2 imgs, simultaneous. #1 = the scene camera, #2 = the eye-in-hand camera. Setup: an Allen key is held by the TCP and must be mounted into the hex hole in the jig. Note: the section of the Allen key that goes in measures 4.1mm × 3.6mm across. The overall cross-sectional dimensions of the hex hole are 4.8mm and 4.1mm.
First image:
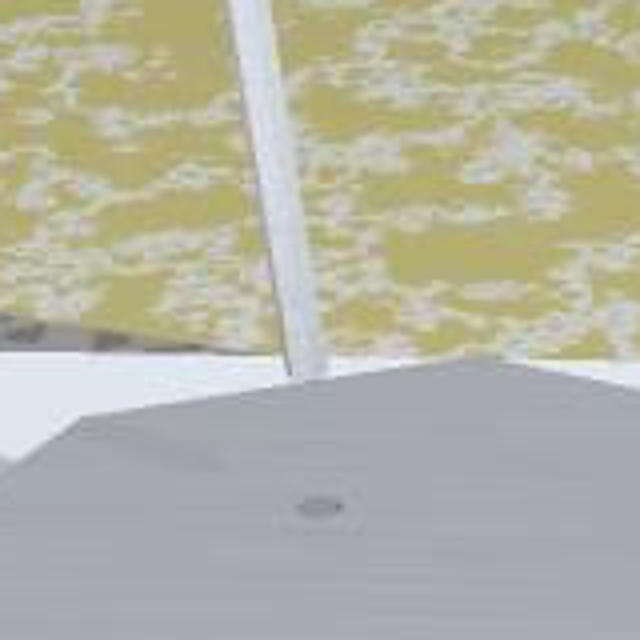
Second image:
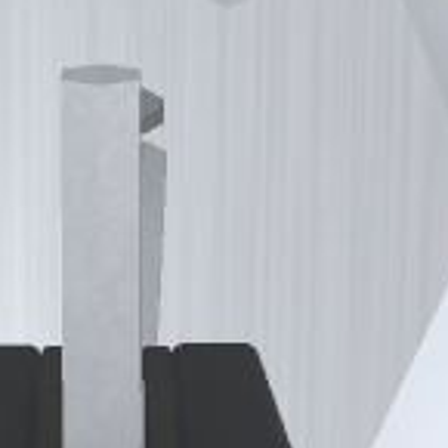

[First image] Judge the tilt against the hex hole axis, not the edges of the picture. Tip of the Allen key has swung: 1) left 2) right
2
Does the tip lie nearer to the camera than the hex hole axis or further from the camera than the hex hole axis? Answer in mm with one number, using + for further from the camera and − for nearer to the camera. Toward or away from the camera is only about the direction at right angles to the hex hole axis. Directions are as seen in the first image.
0.0
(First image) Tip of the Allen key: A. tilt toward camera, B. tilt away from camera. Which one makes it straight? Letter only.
A
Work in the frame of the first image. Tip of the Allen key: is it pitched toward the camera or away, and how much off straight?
Away, 2.1°
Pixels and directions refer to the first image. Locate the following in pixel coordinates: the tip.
(307,374)
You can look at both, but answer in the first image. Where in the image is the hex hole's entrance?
(318,507)
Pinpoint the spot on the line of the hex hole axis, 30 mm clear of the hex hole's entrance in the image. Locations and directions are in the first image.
(293,214)
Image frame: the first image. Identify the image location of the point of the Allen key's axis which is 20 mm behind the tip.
(276,180)
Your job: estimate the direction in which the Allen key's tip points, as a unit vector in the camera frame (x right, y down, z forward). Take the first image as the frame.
[0.14, 0.90, 0.42]
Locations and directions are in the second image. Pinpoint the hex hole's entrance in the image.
(142,111)
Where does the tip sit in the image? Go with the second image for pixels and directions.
(146,161)
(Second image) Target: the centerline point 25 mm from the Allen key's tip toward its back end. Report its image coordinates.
(137,257)
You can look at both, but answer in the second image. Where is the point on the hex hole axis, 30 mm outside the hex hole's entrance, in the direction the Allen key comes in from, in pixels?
(151,231)
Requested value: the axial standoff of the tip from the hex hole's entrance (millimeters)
13.8
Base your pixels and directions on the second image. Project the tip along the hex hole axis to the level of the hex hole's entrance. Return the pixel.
(142,111)
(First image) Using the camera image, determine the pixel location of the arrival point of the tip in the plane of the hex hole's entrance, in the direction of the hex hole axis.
(319,507)
